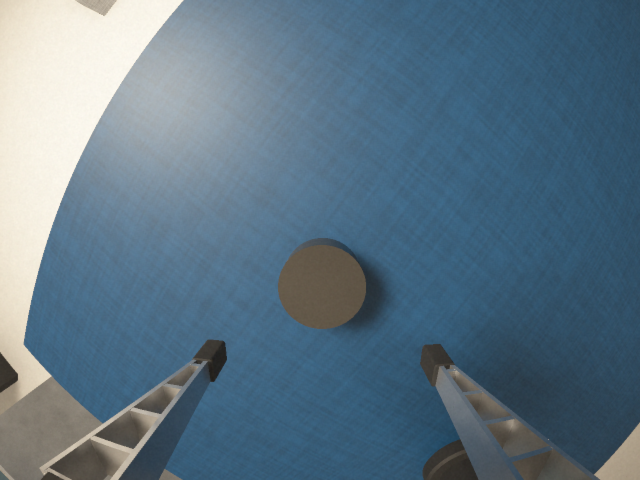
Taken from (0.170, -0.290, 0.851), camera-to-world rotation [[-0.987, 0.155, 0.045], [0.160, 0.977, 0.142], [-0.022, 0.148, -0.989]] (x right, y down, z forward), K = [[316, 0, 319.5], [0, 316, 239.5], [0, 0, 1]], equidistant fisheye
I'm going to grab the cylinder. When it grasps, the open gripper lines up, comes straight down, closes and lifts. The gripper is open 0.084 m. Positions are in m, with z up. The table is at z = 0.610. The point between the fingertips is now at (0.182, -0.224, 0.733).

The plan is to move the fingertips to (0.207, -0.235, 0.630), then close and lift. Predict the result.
A finger hits the cylinder on the way in.

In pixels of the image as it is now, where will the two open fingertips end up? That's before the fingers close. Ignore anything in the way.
(232, 274) and (346, 277)

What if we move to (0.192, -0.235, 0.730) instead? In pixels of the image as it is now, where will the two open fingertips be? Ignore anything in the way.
(200, 327) and (395, 335)

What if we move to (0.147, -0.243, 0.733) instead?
(297, 300) and (493, 298)

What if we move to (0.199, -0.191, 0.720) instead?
(221, 395) and (384, 402)

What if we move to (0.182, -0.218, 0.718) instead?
(238, 347) and (413, 350)
